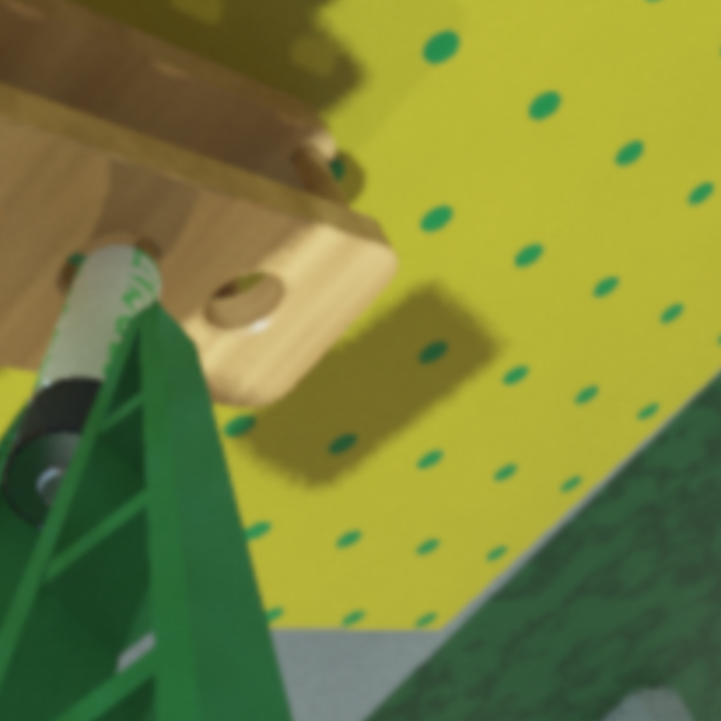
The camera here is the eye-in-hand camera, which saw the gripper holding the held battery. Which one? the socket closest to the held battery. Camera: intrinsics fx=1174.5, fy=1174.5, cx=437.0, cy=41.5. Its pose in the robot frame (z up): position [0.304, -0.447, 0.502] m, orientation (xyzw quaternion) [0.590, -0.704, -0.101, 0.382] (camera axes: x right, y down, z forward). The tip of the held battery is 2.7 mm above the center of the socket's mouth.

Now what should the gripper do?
Swing the held battery's tail end 13° right and 30° away from the camera, pivoting on its leading end. Then guide it straight in.
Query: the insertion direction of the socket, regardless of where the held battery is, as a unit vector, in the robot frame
[0.00, 0.00, -1.00]
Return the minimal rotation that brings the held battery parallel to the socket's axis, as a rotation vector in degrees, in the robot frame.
[13, -29, 0]
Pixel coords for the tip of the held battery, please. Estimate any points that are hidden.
(118, 282)
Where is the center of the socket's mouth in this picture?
(110, 270)
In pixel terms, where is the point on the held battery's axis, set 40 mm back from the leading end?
(68, 456)
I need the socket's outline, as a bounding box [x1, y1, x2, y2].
[63, 237, 156, 303]
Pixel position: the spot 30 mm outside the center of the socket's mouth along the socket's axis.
(172, 469)
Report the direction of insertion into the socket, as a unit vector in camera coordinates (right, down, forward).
[-0.42, -0.59, 0.69]
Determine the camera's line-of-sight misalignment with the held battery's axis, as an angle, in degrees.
24°
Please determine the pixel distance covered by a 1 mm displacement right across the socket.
8.3
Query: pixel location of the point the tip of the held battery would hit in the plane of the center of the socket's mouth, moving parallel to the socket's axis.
(113, 267)
